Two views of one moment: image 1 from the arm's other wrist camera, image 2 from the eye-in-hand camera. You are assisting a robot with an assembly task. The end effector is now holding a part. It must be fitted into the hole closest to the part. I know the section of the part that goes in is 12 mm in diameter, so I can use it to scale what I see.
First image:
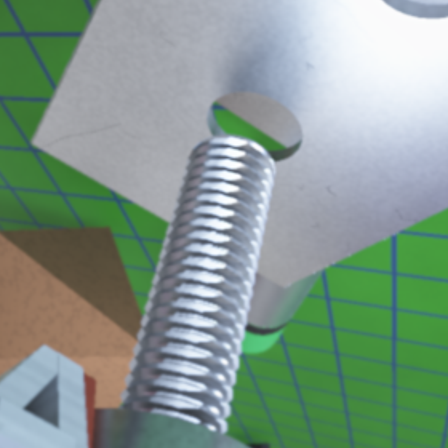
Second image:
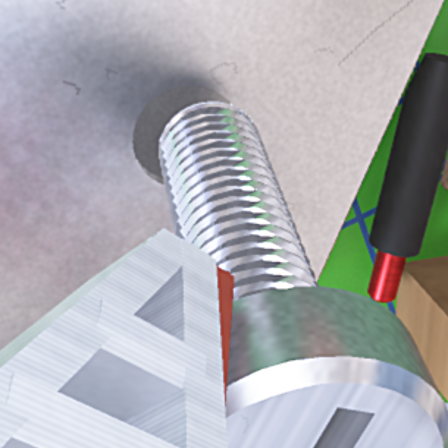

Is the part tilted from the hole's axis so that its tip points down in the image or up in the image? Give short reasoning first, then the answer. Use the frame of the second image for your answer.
Tip at (209, 144)
30 mm back along its center line: (256, 307)
If it were straight, that would be at (294, 269)
The difference has a component of 33.6 px down in the image
At about 9.5 px/mm, that's 33.6 / 9.5 = 3.5 mm
Its back end leans asin(3.5 / 30) = 7° that way, so its tip points up in the image
=> Up

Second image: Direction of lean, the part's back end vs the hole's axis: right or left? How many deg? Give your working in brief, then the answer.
Tip at (209, 144)
30 mm back along its center line: (256, 307)
If it were straight, that would be at (294, 269)
The difference has a component of 37.9 px left
At about 10.87 px/mm, that's 37.9 / 10.87 = 3.5 mm
Its back end leans asin(3.5 / 30) = 7° that way, so its tip points right
=> 7° left
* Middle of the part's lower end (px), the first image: (231, 165)
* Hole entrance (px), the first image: (253, 129)
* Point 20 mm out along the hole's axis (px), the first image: (207, 251)
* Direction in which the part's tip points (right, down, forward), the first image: [0.23, -0.84, 0.49]
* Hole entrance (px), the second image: (187, 137)
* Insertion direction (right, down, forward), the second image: [-0.35, -0.42, 0.84]
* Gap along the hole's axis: 5.8 mm
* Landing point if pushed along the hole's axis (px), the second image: (197, 127)
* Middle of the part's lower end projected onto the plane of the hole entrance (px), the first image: (243, 132)

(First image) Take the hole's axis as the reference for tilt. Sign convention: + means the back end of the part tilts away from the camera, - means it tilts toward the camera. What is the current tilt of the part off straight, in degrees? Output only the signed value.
-7

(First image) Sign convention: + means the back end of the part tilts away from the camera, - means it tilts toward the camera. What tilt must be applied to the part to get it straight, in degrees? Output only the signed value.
+7

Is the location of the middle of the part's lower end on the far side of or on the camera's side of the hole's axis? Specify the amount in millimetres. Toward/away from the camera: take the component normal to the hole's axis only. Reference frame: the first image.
1.4 mm to the far side

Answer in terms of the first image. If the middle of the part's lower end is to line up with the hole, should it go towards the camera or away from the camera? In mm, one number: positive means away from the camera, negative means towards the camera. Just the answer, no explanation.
-1.4
